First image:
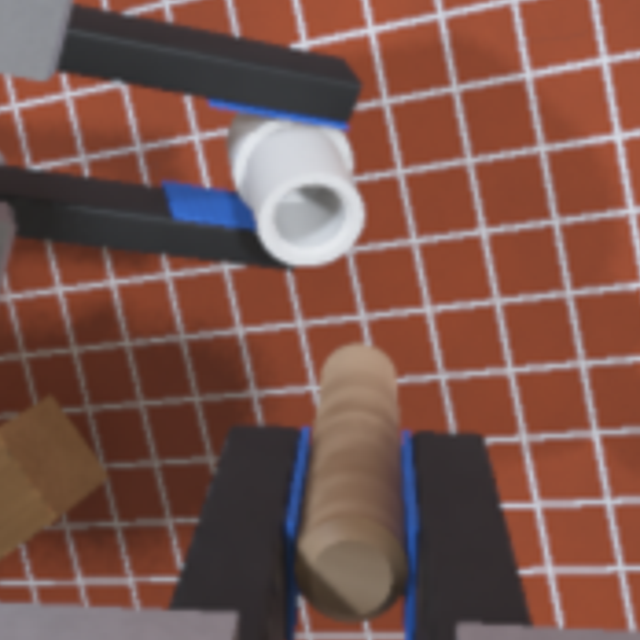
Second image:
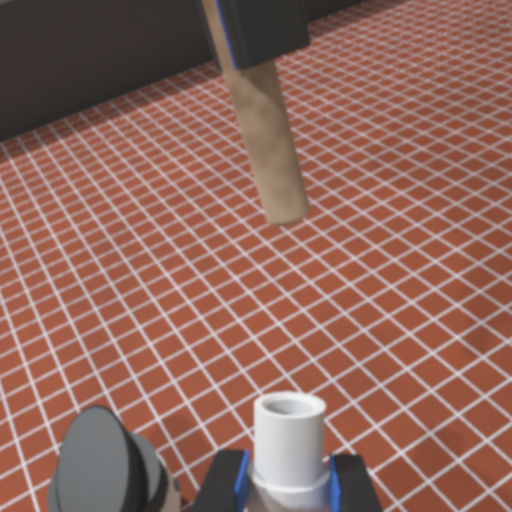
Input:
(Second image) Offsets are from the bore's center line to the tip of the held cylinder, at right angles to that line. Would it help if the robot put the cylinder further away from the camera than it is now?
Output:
Yes
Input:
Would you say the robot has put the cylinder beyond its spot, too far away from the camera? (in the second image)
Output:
No
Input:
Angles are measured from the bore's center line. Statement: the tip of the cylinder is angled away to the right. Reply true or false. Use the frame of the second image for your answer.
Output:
true
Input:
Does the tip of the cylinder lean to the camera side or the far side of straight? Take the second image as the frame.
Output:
It leans to the far side, by 18.7°.
